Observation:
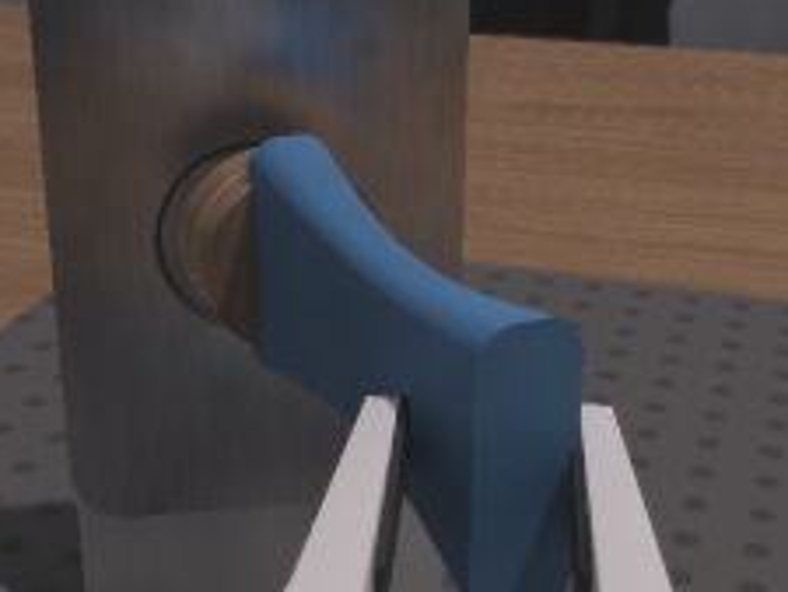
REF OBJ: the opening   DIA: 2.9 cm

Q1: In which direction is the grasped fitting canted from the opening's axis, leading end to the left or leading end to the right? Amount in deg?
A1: left, 14°
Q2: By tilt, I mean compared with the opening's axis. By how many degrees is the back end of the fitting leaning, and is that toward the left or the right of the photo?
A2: 14°, toward the right.
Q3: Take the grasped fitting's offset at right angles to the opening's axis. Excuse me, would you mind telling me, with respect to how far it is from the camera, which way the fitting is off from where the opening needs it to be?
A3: Too near the camera
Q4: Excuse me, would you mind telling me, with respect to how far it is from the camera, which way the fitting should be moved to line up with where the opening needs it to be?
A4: Farther from the camera
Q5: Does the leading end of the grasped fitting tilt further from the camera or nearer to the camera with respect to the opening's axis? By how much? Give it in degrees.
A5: nearer, 2°
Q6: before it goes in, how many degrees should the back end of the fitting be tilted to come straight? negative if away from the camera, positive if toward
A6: +2°
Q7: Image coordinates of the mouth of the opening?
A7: (258, 239)
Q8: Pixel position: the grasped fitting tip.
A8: (265, 230)
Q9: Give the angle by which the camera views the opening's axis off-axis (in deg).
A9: 21°
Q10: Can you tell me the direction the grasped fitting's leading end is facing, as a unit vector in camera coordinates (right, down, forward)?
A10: [-0.44, -0.35, 0.83]
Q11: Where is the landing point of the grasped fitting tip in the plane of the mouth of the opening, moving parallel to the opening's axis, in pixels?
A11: (258, 200)
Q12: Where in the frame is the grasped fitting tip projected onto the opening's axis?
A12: (265, 272)
